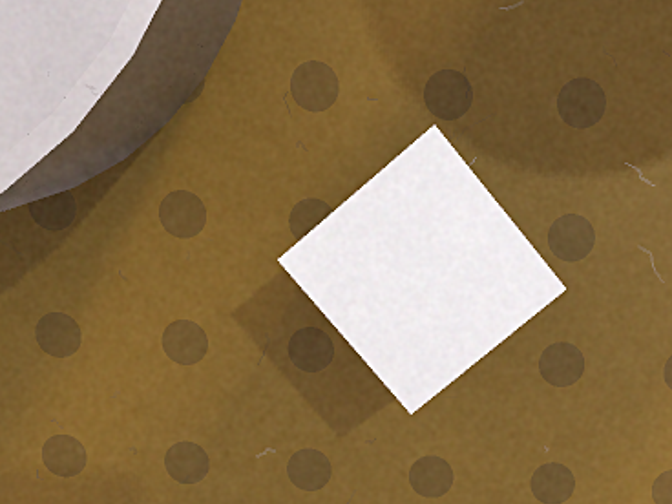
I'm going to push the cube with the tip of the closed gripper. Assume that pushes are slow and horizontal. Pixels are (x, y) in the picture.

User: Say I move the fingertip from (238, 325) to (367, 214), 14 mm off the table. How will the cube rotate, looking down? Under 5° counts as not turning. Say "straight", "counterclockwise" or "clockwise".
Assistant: clockwise
